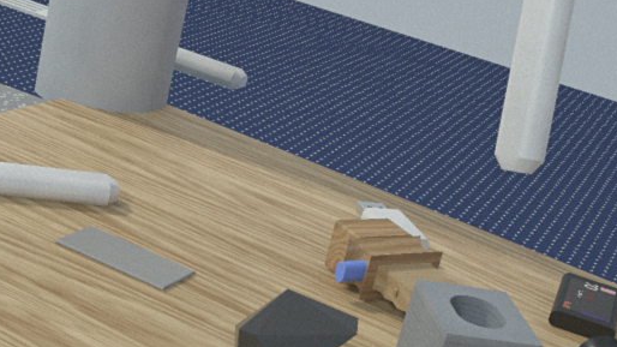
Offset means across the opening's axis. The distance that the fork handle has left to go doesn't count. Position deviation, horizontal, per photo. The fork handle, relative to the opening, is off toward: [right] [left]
Left
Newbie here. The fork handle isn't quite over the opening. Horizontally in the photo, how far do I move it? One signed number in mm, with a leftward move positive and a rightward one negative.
-1.8 mm
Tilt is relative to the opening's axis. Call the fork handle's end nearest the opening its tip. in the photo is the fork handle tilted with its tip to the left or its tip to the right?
right
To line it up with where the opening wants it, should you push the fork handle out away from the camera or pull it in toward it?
Pull in
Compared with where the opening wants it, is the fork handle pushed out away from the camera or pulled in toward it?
Pushed out
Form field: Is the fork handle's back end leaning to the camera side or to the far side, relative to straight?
The back end leans 16° to the far side.
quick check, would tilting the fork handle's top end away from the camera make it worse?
yes
